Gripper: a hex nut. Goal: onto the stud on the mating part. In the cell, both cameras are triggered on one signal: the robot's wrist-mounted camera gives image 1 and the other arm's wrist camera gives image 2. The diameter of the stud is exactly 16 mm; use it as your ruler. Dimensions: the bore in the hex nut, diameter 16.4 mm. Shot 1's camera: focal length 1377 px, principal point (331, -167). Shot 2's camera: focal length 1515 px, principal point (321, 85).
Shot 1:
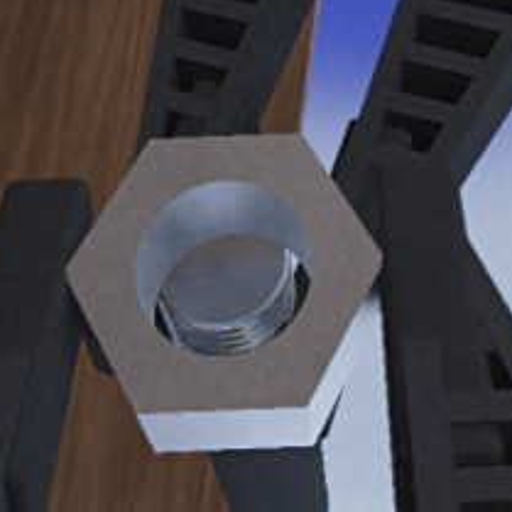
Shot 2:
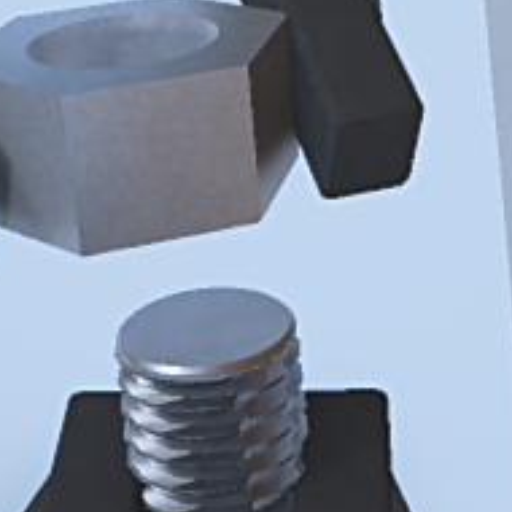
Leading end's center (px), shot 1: (235, 312)
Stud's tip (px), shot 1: (219, 256)
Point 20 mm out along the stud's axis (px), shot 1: (201, 184)
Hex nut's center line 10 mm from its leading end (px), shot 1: (227, 278)
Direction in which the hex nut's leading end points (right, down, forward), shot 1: [0.02, 0.60, 0.80]
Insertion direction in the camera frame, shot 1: [0.02, 0.60, 0.80]
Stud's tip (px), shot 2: (205, 325)
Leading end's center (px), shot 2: (139, 187)
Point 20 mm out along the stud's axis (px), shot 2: (182, 101)
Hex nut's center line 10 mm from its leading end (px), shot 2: (127, 79)
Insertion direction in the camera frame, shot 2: [0.07, 0.95, 0.31]
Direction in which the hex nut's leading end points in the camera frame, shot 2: [0.07, 0.95, 0.31]
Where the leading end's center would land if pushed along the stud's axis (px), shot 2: (151, 287)
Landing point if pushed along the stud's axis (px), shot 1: (243, 342)
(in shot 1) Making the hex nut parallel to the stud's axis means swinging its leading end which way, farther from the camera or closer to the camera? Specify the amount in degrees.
0°
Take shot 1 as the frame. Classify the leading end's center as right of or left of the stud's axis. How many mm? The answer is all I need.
Right, 0.3 mm
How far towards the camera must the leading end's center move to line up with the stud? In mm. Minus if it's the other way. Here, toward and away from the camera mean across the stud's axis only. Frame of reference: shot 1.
-9.7
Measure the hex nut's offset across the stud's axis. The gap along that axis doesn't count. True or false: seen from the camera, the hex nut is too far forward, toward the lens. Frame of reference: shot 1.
True
